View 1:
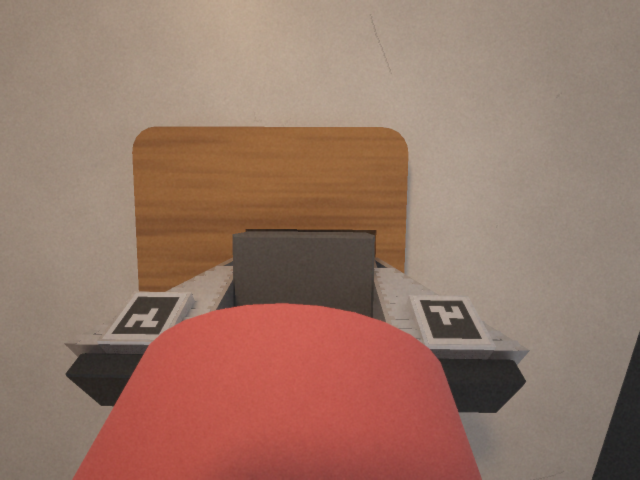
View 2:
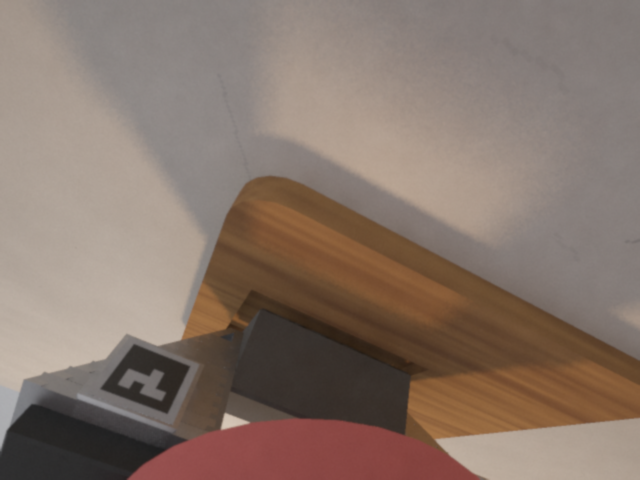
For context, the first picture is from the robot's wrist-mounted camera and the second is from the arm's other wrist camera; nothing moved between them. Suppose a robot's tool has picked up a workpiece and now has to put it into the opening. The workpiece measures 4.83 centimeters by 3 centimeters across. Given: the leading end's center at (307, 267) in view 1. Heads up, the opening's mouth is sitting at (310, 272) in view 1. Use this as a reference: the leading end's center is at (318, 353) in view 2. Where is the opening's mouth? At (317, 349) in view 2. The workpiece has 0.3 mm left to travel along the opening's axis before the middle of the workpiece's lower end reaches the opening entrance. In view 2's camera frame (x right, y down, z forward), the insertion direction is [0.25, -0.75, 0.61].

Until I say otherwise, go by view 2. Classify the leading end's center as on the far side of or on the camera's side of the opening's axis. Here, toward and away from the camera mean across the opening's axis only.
Far side
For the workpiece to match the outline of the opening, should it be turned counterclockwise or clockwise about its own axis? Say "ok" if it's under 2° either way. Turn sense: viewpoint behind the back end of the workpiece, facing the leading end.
ok
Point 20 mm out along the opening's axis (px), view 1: (307, 284)
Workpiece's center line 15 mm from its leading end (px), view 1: (304, 274)
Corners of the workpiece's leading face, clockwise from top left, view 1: (252, 233), (362, 234), (361, 300), (252, 298)
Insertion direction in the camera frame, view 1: [0.01, -0.08, 1.00]
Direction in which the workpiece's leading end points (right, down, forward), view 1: [0.01, -0.08, 1.00]
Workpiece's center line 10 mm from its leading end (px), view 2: (310, 385)
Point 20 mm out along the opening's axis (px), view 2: (299, 417)
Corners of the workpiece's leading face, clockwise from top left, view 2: (264, 308), (406, 372), (360, 388), (240, 337)
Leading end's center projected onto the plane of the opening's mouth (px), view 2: (318, 352)
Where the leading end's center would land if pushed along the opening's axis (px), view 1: (307, 266)
